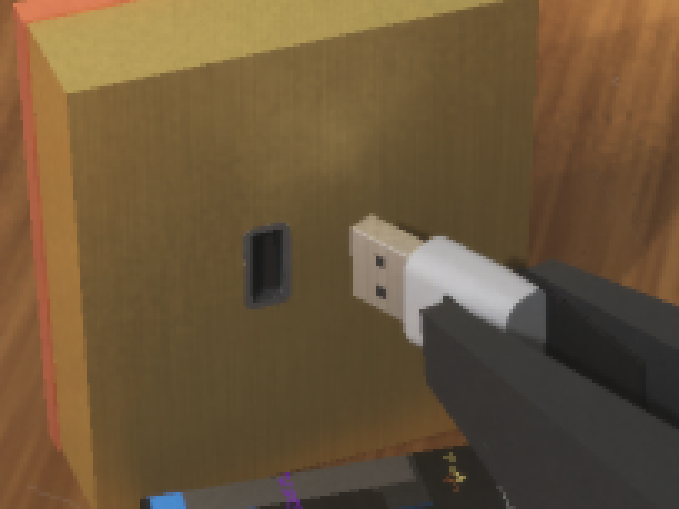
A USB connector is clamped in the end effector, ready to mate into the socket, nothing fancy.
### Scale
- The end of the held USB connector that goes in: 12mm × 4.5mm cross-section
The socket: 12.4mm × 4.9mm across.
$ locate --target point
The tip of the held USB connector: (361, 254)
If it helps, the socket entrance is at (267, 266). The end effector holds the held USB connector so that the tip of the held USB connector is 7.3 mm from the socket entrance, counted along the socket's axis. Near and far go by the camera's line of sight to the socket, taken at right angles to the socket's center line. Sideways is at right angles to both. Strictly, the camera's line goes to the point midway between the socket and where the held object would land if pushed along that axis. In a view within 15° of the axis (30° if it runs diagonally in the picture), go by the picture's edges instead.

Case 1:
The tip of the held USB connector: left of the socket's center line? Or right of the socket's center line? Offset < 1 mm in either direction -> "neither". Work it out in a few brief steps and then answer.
Leading end at (361, 254), socket at (267, 266)
Gap along the axis ≈ 7.3 mm
Pushed straight in, it lands at (343, 225)
Its miss has a component of 85.8 px right
Scale that way ≈ 6.92 px/mm
Offset = 85.8 / 6.92 = 12.4 mm
So: Right
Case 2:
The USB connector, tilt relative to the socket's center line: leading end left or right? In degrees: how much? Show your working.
Leading end at (361, 254)
30 mm back along its center line: (520, 338)
If it were straight, that would be at (441, 379)
The difference has a component of 90.6 px right
At about 7.26 px/mm, that's 90.6 / 7.26 = 12.5 mm
Its back end leans asin(12.5 / 30) = 25° that way, so its leading end points left
So: 25° left
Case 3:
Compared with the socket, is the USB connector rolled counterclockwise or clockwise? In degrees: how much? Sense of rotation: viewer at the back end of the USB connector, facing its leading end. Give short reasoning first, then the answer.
Across its leading end, its midline runs from (360, 220) to (362, 288)
Matched to the socket, that would run from (360, 220) to (362, 288)
So it's rolled about 0°
So: 0°
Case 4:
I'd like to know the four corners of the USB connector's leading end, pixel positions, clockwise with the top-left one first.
(349, 226), (371, 213), (372, 281), (351, 295)
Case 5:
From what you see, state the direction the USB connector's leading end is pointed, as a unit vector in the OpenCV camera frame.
[-0.75, -0.44, 0.49]
